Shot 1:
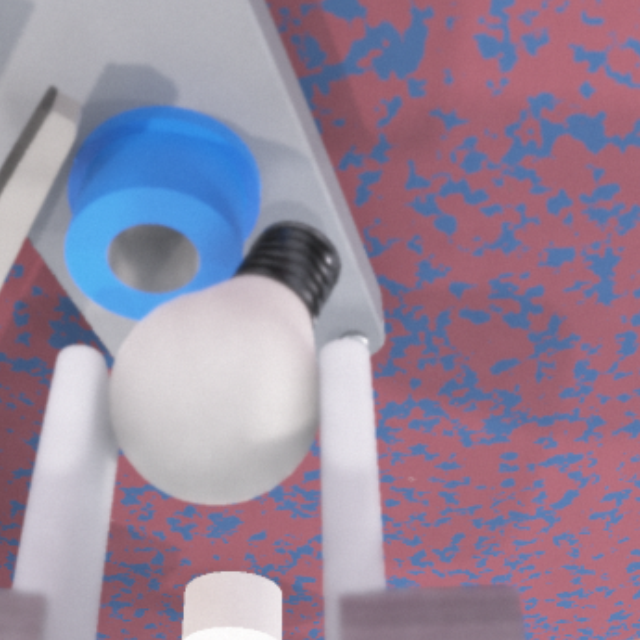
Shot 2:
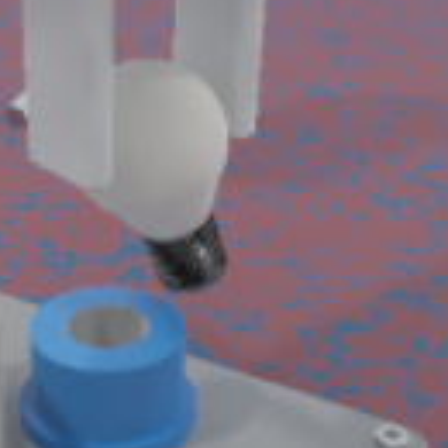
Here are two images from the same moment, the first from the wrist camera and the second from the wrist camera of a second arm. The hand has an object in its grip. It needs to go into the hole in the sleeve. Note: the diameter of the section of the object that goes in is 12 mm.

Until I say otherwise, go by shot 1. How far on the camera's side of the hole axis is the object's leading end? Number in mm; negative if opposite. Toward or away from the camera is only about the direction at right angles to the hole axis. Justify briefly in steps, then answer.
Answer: Shot 1: leading end at [299, 256], hole at [152, 259]
Shot 2: leading end at [193, 269], hole at [107, 326]
Let g be the gap along the axis, d the offset away from shot 1's camera, and s the offset to the right in shot 1
s ≈ 19.1 mm
In shot 1 it looks -3.5 mm out along the axis: 0.67 g + 0.74 d - 0.09 s = -3.5
In shot 2 it looks 9.1 mm out along the axis: 0.85 g - 0.45 d + 0.28 s = 9.1
Solving: g = 2.1 mm, d = -4.3 mm
=> 4.3
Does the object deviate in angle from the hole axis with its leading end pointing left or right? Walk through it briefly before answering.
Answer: Leading end at [299, 256]
30 mm back along its center line: [201, 421]
If it were straight, that would be at [301, 442]
The difference has a component of 100.4 px left
At about 9.33 px/mm, that's 100.4 / 9.33 = 10.8 mm
Its tail end leans asin(10.8 / 30) = 21° that way, so its leading end points right
=> Right
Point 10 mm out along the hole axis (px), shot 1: [144, 312]
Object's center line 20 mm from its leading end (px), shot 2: [159, 173]
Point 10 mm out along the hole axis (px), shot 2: [107, 268]
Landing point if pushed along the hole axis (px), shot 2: [192, 280]
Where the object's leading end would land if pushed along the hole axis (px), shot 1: [299, 245]
